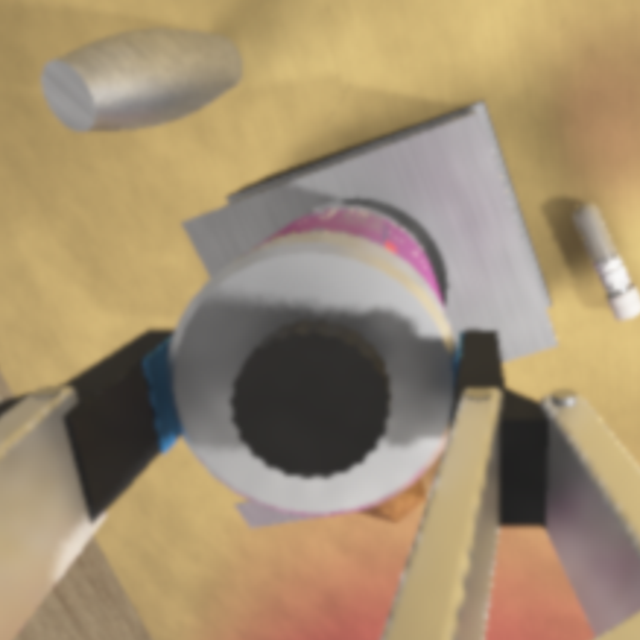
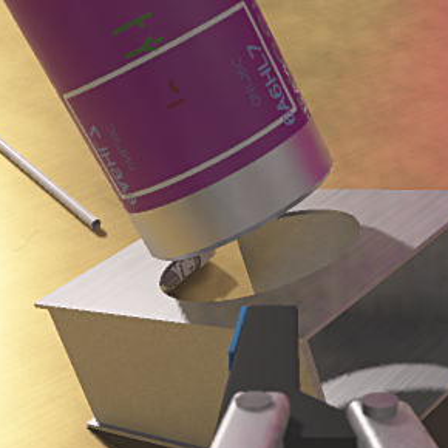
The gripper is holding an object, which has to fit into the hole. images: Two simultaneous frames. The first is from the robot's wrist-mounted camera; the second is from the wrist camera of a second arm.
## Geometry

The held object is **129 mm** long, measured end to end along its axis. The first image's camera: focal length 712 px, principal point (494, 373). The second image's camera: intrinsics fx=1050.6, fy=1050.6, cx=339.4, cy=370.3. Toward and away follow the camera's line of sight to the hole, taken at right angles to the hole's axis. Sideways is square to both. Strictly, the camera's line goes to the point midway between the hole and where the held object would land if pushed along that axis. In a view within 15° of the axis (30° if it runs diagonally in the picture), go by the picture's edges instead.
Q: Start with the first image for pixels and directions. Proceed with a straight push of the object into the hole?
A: No. Swing the object's tail end 2.8° to the left and 11.0° away from the viewer, pivoting on its leading end. Shift the object 3 mm to the right. Then guide it straight in.
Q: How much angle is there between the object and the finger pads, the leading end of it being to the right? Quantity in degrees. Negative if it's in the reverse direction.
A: -8.4
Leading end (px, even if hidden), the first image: (349, 292)
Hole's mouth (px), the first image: (363, 283)
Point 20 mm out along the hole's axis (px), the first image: (353, 300)
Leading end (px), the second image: (244, 210)
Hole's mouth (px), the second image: (259, 252)
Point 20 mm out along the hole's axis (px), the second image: (240, 194)
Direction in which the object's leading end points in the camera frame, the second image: [0.43, 0.82, 0.38]
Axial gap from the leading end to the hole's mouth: 15 mm
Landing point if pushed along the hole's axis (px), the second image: (258, 255)
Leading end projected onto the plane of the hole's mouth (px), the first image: (357, 280)
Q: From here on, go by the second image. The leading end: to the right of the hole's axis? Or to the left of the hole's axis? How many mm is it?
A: 1 mm left
